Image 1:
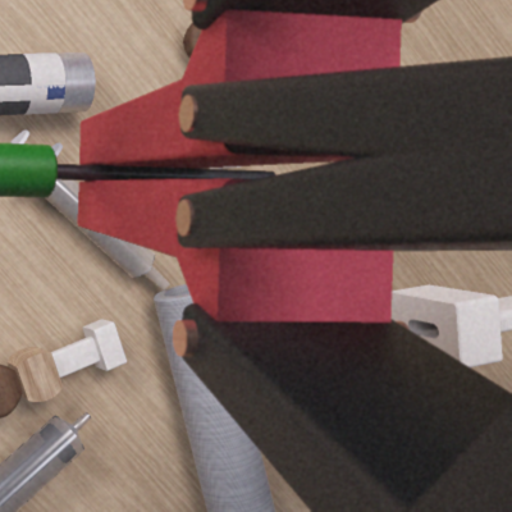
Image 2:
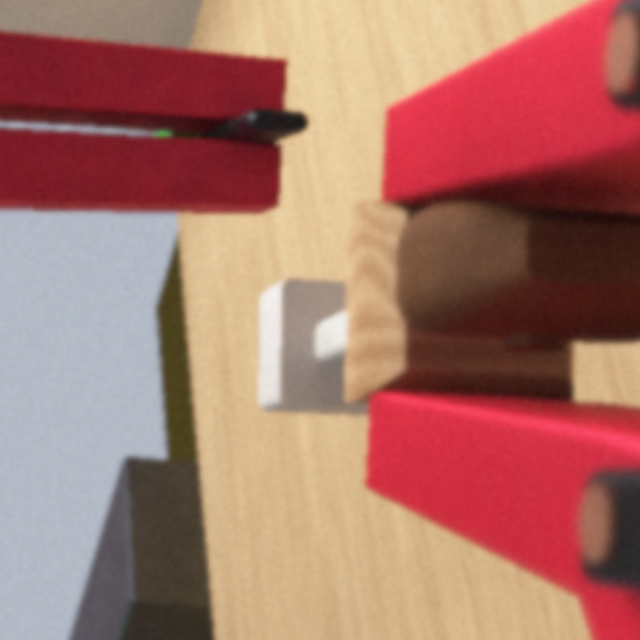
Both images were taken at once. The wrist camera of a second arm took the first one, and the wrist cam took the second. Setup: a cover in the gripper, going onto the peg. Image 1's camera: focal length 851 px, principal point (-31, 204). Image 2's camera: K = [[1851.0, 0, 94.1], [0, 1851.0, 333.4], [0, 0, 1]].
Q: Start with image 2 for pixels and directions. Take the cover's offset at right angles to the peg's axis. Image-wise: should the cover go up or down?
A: Up
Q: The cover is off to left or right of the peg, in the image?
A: Left
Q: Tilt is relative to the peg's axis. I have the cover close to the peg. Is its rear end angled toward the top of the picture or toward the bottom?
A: Top
